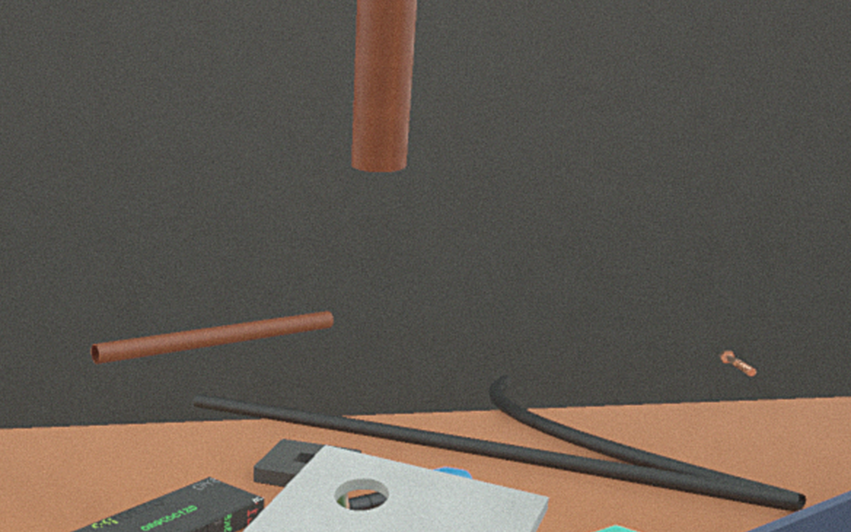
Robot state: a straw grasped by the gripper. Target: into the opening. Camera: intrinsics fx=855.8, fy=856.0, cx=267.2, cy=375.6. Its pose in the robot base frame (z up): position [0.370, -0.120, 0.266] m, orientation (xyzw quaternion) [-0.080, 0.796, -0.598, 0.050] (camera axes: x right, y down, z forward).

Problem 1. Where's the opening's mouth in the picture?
[361, 494]
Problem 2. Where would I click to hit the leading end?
[378, 164]
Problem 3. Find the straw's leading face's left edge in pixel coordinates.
[351, 164]
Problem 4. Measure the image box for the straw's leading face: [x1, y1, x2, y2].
[351, 157, 406, 172]
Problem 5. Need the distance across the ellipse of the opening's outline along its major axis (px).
55 px
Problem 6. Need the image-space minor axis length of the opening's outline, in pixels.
32 px
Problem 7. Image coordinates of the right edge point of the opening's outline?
[389, 493]
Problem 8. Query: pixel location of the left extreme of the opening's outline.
[334, 495]
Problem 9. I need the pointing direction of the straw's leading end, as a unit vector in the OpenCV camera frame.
[0.01, 0.87, 0.49]
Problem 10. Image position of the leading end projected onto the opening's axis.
[339, 181]
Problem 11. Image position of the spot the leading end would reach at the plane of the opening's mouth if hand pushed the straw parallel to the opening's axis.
[393, 468]
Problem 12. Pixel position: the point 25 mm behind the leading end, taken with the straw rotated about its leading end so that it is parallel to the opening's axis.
[372, 25]
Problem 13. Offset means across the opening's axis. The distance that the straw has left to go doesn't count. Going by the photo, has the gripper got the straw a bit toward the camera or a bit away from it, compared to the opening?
A bit away from the camera, 9.5 mm.
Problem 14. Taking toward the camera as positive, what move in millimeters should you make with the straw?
9.5 mm
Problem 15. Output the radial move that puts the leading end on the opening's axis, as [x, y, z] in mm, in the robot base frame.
[6.4, 9.9, -2.7]
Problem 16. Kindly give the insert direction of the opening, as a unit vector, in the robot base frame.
[-0.09, -0.21, -0.97]
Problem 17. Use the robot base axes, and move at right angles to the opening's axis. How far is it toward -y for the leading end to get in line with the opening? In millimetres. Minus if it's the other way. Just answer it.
-9.9
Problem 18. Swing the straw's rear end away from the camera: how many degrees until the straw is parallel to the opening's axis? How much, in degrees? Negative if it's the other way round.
1
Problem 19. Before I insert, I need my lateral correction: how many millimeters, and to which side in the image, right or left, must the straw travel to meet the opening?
7.5 mm, left
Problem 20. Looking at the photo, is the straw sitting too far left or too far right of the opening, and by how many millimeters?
Too far right, 7.5 mm
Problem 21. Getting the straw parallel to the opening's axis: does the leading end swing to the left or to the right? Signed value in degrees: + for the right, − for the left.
5
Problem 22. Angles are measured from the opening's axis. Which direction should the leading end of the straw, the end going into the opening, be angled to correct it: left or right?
right
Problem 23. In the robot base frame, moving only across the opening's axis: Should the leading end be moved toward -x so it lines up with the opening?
No
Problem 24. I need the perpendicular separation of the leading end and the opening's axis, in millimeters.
12.1 mm
